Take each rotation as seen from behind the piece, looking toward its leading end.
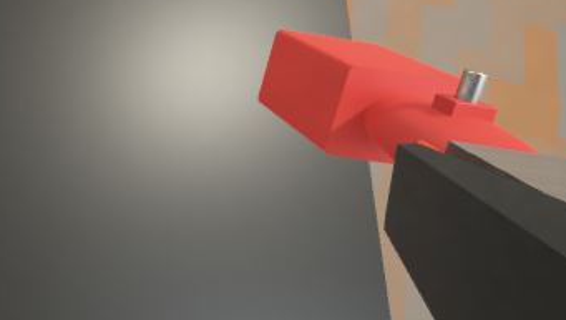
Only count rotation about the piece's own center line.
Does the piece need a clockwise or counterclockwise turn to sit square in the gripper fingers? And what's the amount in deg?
Counterclockwise, 9 degrees
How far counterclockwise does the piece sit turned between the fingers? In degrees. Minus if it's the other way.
-9
